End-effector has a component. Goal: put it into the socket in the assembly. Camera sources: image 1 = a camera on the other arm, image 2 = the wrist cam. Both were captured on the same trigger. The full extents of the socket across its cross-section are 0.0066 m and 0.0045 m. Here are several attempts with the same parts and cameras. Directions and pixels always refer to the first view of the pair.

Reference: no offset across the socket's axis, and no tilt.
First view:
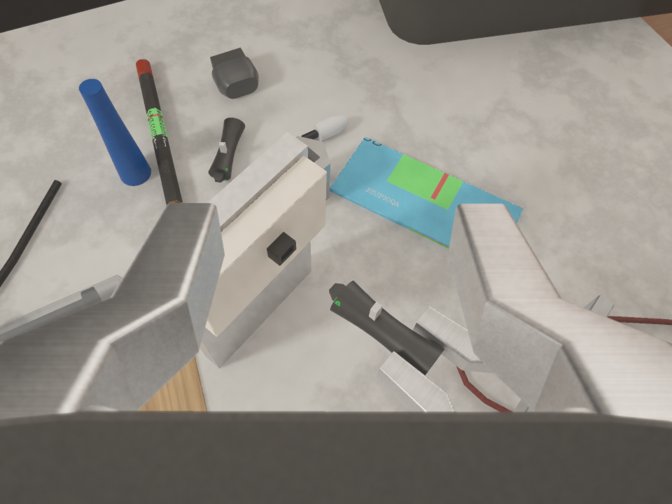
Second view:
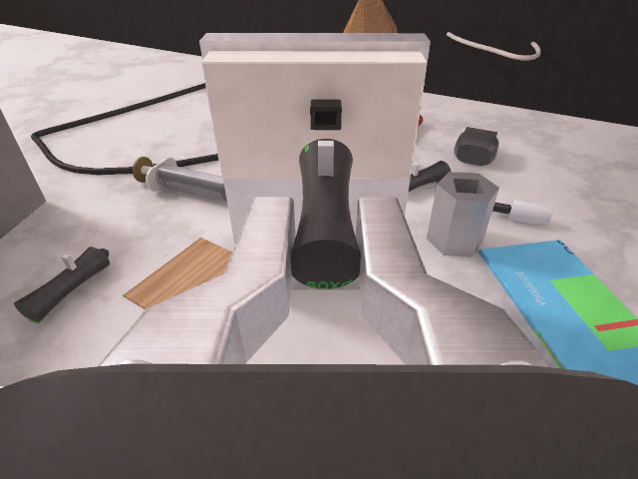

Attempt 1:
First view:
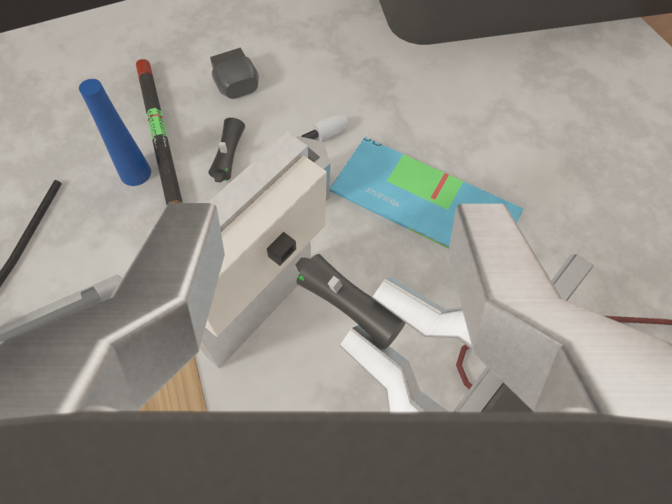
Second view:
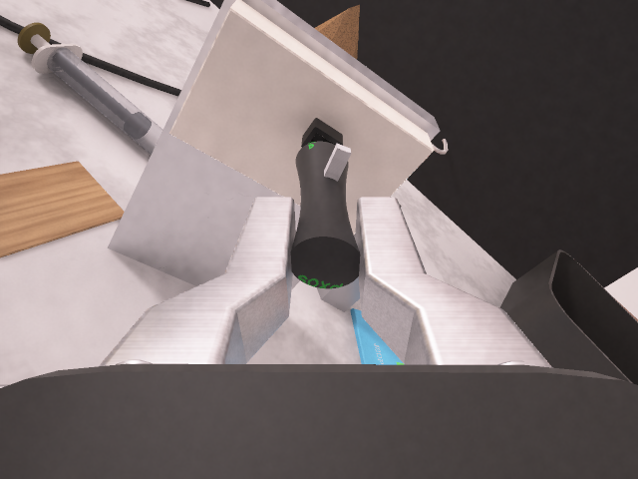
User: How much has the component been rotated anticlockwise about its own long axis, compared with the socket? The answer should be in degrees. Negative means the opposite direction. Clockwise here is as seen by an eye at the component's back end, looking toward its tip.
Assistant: 12
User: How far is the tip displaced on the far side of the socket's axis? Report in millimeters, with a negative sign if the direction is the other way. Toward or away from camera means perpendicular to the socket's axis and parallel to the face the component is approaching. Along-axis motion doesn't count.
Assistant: 0
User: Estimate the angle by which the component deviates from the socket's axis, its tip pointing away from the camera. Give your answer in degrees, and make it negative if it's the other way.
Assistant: 3

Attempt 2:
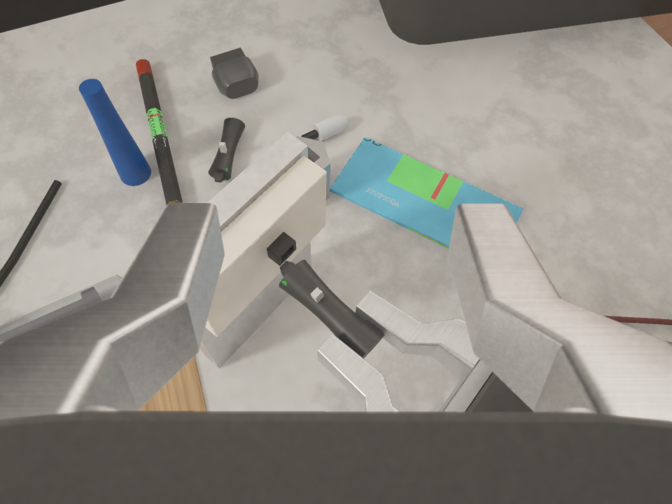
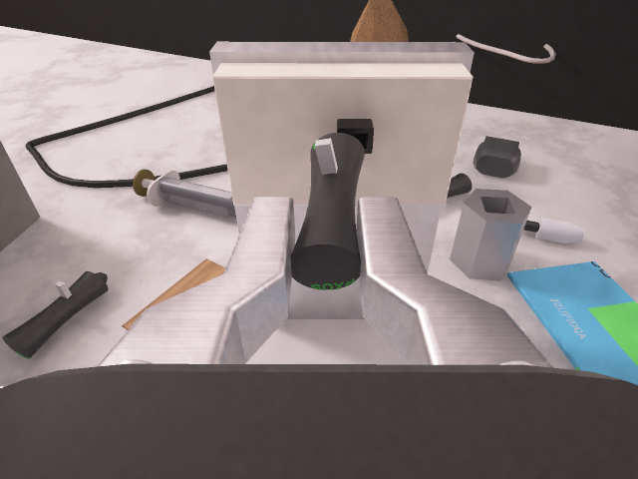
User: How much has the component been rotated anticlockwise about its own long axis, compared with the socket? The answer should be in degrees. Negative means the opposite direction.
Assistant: 12
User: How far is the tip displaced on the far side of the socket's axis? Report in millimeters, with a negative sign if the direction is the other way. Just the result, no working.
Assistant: -1
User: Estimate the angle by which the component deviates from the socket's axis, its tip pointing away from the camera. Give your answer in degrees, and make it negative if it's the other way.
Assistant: -2

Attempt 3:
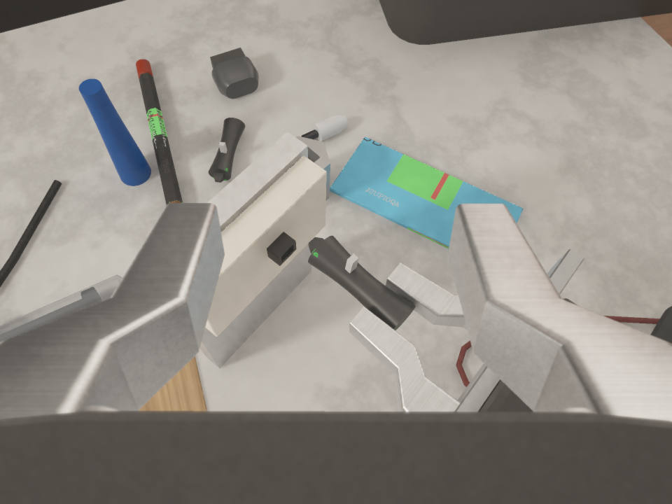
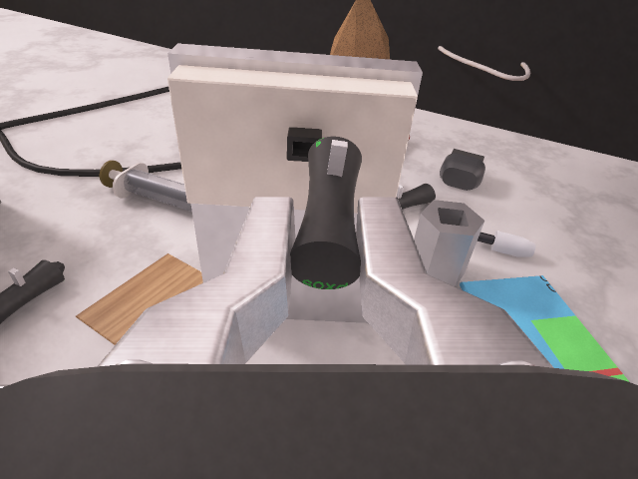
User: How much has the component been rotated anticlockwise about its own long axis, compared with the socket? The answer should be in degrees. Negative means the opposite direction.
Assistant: -3
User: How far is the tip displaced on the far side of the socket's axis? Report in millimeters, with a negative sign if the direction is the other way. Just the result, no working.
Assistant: 0
